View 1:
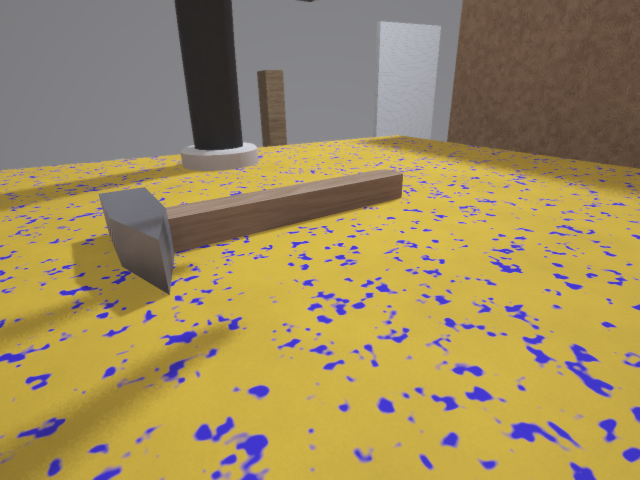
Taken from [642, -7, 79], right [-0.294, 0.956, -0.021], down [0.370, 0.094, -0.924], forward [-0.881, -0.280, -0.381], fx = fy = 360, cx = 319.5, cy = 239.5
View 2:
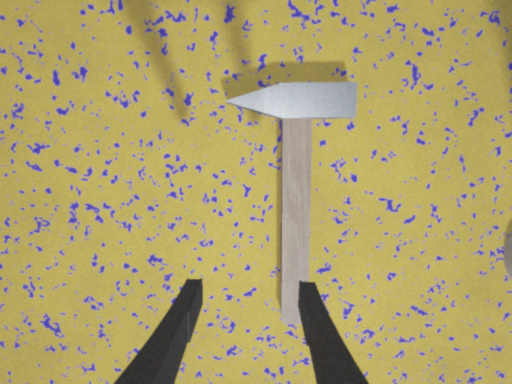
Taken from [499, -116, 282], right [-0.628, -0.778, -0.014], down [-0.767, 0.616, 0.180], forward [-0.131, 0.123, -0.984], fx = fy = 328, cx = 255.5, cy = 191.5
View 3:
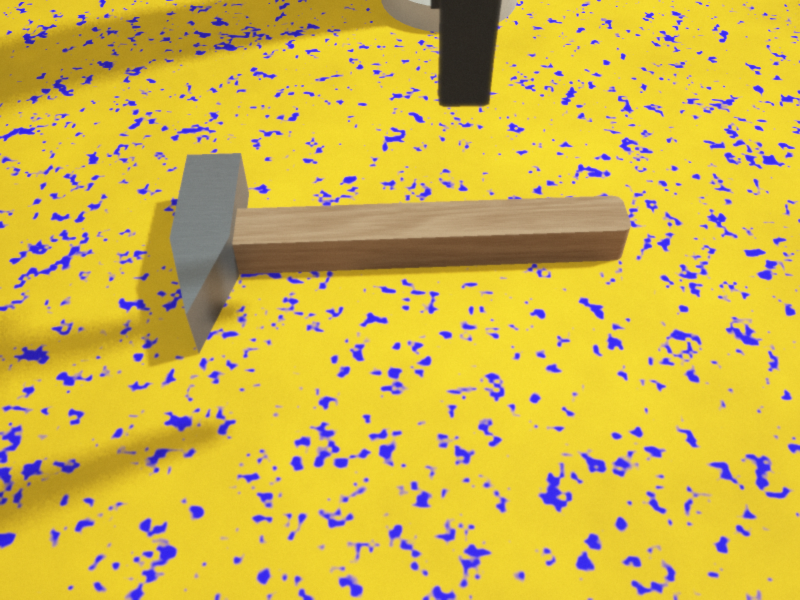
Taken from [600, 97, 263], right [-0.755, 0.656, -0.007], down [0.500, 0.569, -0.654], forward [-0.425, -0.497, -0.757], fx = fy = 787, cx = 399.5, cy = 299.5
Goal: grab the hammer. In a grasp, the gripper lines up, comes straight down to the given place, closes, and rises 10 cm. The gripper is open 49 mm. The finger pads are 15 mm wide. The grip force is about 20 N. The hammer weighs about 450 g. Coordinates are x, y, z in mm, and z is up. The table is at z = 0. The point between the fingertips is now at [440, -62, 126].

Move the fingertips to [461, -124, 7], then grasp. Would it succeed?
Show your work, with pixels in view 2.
Open fingertips: [267, 161] and [325, 162]
Their height above the table: 7 mm
Way in: clear.
The fingers overlap it by 13 mm from their tips.
Width at the pads: 23 mm
Once gripped, the pads press on it head-on.
Weight: about 450 g
Center of mass: [300, 115], 38 mm horizontally from the middle of where it's gripped
The pads can hold that.
Answer: Yes
